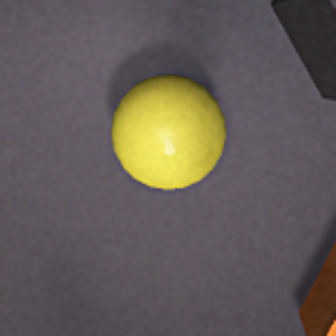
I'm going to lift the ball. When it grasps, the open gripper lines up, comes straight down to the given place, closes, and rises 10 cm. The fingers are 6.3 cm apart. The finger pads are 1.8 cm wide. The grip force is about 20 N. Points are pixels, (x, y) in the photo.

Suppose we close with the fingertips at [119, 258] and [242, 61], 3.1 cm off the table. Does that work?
No
